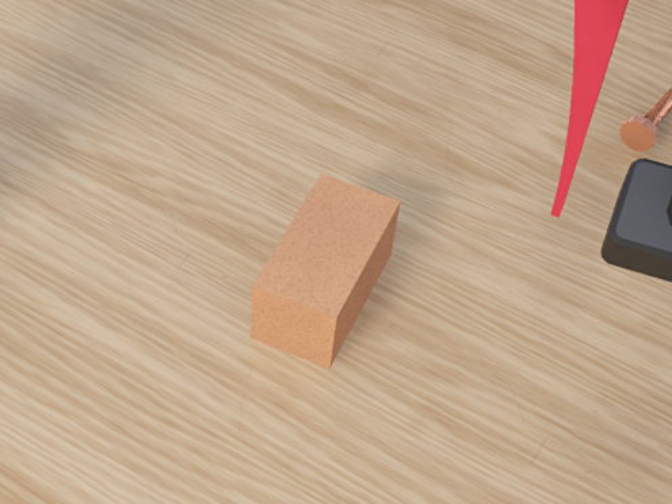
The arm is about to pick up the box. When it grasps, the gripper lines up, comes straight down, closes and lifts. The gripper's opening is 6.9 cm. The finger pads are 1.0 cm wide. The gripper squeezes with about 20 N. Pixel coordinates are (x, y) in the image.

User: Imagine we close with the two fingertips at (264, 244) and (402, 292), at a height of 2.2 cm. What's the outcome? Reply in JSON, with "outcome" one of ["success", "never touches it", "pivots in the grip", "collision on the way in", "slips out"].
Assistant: {"outcome": "success"}
